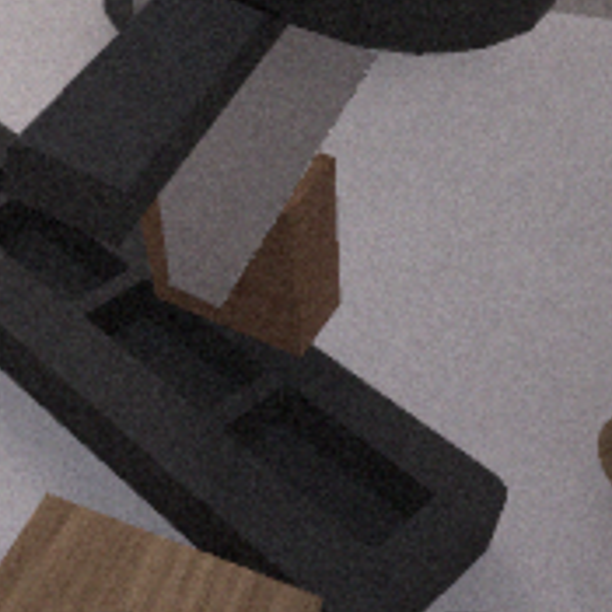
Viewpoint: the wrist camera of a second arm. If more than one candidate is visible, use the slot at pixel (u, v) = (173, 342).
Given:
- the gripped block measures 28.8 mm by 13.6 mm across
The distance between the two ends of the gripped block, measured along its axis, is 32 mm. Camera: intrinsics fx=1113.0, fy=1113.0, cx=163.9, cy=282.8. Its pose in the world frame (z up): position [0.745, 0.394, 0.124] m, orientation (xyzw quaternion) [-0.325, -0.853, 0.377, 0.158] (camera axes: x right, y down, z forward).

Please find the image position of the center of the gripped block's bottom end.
(246, 299)
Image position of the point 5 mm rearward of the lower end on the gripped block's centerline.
(244, 279)
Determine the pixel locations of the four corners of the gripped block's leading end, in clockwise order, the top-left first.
(198, 247), (342, 302), (301, 358), (154, 297)
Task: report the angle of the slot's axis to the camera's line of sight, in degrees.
45°
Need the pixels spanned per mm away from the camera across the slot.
4.2
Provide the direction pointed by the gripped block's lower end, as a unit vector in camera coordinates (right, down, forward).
[0.14, 0.69, 0.71]
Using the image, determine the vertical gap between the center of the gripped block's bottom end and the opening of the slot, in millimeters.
4.4 mm
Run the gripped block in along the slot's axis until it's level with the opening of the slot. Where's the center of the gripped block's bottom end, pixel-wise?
(244, 318)
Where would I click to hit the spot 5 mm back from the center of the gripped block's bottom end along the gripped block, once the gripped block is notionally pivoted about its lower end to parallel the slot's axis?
(249, 277)
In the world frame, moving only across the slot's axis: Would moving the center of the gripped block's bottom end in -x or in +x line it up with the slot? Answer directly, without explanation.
+x
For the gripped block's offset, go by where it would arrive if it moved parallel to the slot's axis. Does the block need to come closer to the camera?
Yes.
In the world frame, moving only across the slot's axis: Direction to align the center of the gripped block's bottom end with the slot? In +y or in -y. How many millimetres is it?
-y, 3.8 mm
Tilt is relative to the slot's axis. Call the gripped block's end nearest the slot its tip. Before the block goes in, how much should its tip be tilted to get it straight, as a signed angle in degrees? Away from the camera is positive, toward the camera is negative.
-5°
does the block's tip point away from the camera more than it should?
yes
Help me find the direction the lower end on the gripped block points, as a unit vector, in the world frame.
[-0.17, 0.05, -0.98]
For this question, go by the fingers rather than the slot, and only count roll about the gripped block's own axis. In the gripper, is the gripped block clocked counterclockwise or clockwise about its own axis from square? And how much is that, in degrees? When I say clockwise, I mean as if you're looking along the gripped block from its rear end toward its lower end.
Clockwise, 10°
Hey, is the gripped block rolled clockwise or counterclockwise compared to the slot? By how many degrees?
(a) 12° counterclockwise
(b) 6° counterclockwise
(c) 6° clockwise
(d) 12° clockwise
a
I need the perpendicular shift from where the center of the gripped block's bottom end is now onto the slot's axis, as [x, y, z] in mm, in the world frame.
[13.0, -3.8, 0.0]
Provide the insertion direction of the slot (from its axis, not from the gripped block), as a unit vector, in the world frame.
[0.00, 0.00, -1.00]
